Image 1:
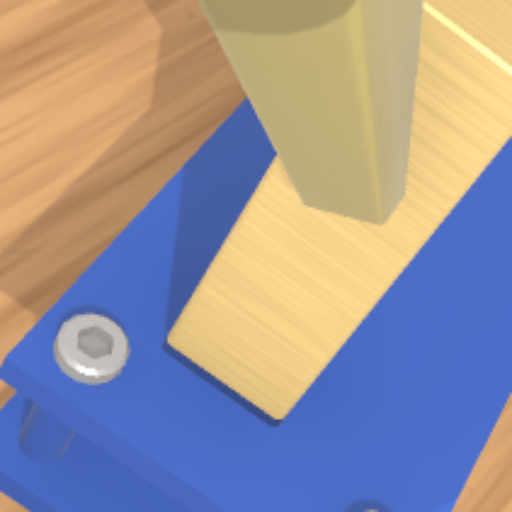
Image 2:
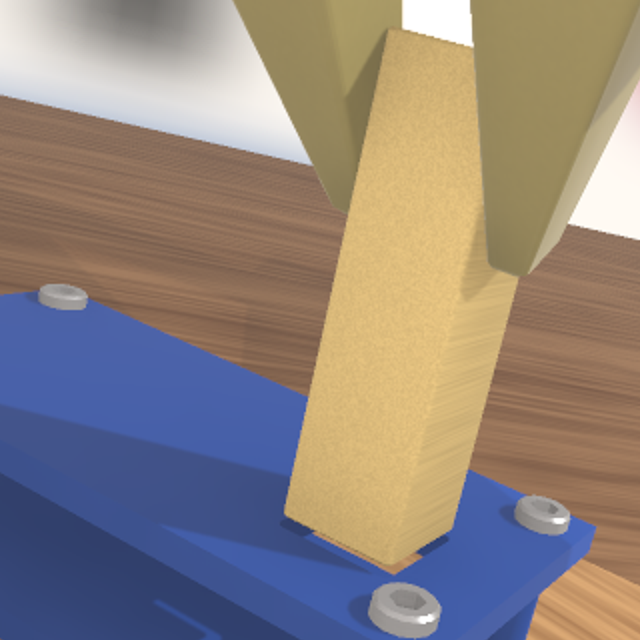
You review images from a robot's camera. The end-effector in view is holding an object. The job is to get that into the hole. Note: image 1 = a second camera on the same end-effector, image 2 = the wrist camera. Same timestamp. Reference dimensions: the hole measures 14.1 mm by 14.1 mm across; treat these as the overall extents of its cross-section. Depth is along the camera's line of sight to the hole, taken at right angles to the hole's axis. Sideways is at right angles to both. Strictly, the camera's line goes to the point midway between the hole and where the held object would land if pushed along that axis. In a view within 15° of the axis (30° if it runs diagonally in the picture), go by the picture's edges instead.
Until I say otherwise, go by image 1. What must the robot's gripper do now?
It's lined up and straight, so slide it straight in.

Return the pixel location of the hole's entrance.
(252, 342)

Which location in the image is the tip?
(255, 337)

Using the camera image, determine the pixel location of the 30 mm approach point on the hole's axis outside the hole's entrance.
(374, 168)

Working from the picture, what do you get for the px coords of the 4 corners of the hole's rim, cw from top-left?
(229, 259), (338, 337), (276, 430), (157, 347)

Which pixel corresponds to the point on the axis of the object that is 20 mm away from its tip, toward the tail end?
(333, 226)

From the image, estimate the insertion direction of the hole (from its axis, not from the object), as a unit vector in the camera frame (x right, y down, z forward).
[-0.47, 0.51, 0.72]

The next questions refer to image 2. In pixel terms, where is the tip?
(369, 522)

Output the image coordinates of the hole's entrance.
(366, 531)

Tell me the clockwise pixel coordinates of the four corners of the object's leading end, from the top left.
(279, 515), (353, 482), (453, 529), (388, 569)

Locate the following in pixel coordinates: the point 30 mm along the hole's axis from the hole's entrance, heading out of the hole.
(432, 269)

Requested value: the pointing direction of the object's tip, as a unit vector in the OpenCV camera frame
[-0.25, 0.93, 0.27]

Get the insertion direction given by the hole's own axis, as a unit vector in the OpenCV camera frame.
[-0.26, 0.93, 0.27]

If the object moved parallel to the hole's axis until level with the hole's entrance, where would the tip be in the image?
(367, 531)

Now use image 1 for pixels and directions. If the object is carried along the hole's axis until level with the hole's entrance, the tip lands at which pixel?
(251, 342)
